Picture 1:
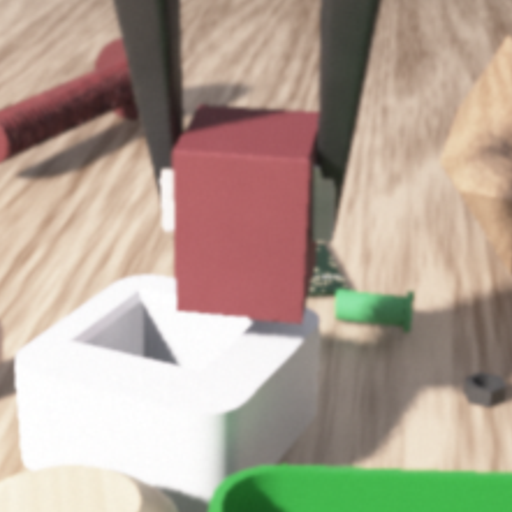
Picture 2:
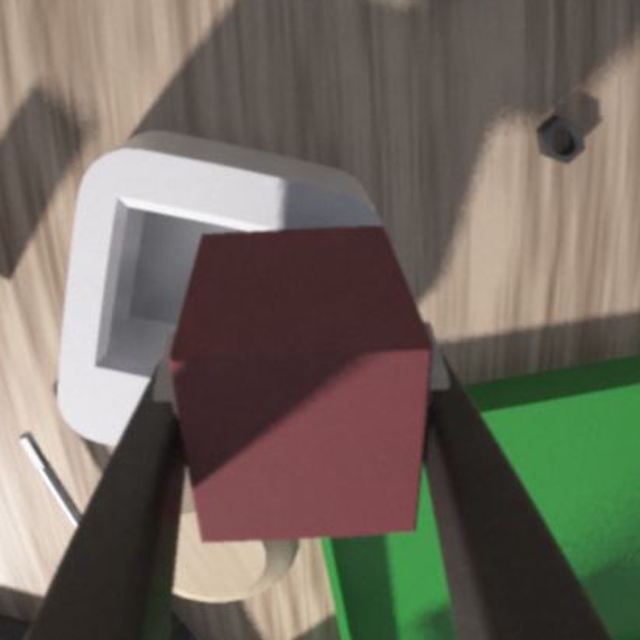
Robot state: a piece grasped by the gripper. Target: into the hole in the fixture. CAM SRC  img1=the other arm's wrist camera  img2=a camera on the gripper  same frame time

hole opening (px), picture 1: (167, 327)
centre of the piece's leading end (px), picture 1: (247, 288)
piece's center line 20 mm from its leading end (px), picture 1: (249, 214)
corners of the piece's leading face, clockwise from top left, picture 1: (200, 257), (313, 266), (300, 324), (177, 312)
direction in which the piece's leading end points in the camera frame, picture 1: [0.01, 0.85, 0.52]
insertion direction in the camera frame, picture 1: [0.01, 0.89, 0.45]
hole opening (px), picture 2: (193, 304)
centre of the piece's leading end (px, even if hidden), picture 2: (295, 308)
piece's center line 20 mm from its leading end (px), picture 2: (299, 368)
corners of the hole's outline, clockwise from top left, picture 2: (125, 208), (294, 243), (257, 391), (104, 360)
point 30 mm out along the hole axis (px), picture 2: (169, 375)
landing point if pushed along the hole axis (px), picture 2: (295, 287)
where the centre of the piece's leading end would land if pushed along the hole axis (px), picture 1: (246, 329)

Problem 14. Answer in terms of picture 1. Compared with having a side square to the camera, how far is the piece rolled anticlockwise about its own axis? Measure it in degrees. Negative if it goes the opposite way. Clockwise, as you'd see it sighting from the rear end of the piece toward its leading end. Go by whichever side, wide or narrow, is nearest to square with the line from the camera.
-8

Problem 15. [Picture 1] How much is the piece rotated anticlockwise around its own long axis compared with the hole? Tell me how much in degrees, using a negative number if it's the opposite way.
16

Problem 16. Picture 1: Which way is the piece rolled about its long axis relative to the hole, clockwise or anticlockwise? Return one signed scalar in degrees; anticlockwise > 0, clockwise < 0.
16

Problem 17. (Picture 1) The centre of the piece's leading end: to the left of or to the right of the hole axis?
right

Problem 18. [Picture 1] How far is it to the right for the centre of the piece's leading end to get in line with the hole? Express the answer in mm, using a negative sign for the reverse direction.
-20

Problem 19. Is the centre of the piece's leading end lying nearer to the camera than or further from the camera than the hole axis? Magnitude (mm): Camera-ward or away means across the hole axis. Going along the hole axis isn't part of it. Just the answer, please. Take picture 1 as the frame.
1 mm nearer

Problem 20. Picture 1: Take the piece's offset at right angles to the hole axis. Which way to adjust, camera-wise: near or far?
Far.

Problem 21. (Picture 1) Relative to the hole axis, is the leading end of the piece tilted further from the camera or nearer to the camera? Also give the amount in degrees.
5 degrees further

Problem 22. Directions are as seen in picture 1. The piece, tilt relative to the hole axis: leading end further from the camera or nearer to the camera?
further
